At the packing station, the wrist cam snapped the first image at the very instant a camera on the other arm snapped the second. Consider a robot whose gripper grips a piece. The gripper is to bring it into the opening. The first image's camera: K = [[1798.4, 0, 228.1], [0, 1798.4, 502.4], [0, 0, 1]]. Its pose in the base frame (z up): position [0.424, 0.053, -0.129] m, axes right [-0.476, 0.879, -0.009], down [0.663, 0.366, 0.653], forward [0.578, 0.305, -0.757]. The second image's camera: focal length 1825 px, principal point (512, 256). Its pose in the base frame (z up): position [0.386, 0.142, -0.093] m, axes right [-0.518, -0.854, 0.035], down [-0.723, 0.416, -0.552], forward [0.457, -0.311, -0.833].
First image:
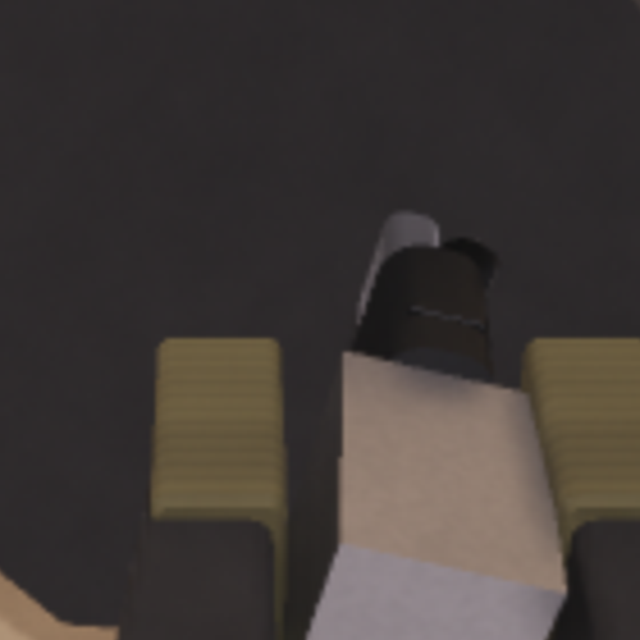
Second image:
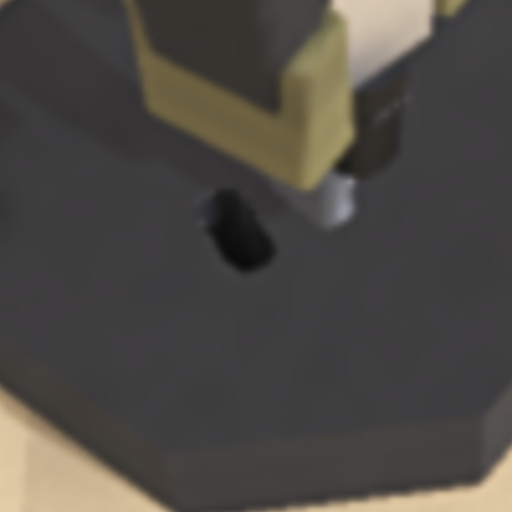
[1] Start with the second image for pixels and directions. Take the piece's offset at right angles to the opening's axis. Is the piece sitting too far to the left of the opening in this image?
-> No
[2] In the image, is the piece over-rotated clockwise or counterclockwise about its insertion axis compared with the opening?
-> counterclockwise
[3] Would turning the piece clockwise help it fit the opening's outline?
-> Yes.
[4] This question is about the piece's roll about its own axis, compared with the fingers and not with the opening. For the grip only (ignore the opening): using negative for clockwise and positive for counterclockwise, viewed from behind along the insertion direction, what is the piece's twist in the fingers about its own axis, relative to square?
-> -13°
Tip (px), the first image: (398, 265)
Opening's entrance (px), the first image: (443, 294)
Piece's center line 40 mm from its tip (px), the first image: (408, 606)
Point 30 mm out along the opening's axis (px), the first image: (478, 542)
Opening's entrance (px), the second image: (235, 230)
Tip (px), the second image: (308, 195)
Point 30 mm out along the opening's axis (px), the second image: (205, 42)
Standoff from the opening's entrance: 5.8 mm
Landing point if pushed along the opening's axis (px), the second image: (311, 227)
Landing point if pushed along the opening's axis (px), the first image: (393, 224)
